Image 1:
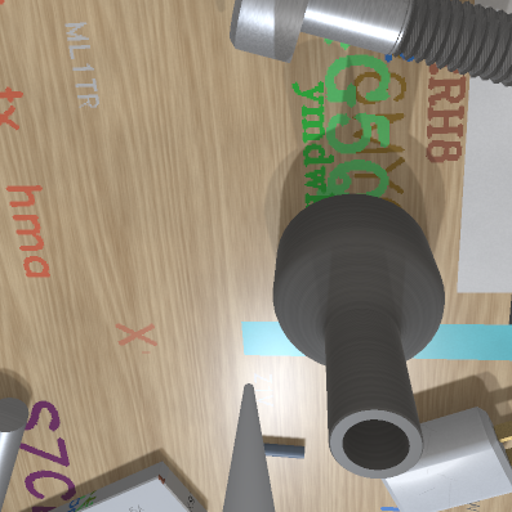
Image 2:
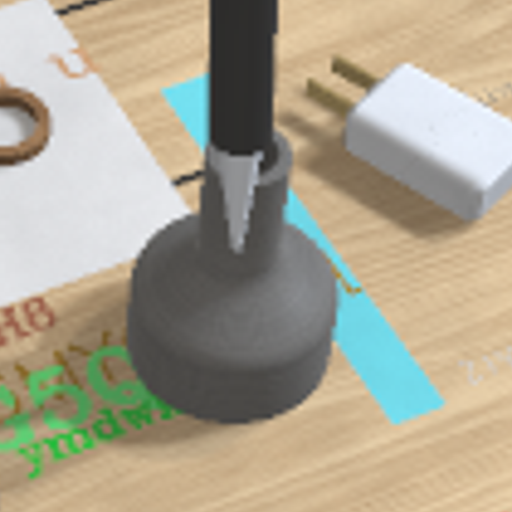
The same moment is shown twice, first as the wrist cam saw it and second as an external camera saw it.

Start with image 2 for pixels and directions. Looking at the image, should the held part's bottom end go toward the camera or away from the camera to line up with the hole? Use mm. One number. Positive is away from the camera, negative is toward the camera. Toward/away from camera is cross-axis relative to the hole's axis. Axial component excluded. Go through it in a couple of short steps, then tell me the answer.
Image 2: leading end at (236, 248), hole at (248, 152)
Image 1: leading end at (248, 387), hole at (375, 445)
Let g be the gap along the axis, d the offset away from image 2's camera, and s the offset to the right in image 2
s ≈ -0.3 mm
In image 2 it looks -23.1 mm out along the axis: 0.68 g + 0.74 d = -23.1
In image 1 it looks -26.2 mm across the axis (right is positive): 0.78 d - 0.62 s = -26.2
Solving: g = 2.8 mm, d = -33.8 mm
Final answer: 33.8
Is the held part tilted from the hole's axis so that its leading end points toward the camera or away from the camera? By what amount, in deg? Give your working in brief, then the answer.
If it were straight, the held part would be seen about 40° from end-on
It's seen about 45° from end-on
Its tail end leans 45 - 40 = 5° away from the camera, so its leading end points toward the camera
Final answer: 5° toward
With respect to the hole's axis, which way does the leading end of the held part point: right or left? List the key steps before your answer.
Leading end at (236, 248)
50 mm back along its center line: (241, 90)
If it were straight, that would be at (252, 104)
The difference has a component of 12.7 px left
At about 4.51 px/mm, that's 12.7 / 4.51 = 2.8 mm
Its tail end leans asin(2.8 / 50) = 3° that way, so its leading end points right
Final answer: Right
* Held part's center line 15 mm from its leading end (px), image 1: (248, 445)
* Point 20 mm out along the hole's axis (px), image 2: (254, 97)
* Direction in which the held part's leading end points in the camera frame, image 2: [0.09, 0.71, 0.69]
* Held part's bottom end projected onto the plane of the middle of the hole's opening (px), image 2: (236, 255)
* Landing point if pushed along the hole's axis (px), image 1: (250, 378)
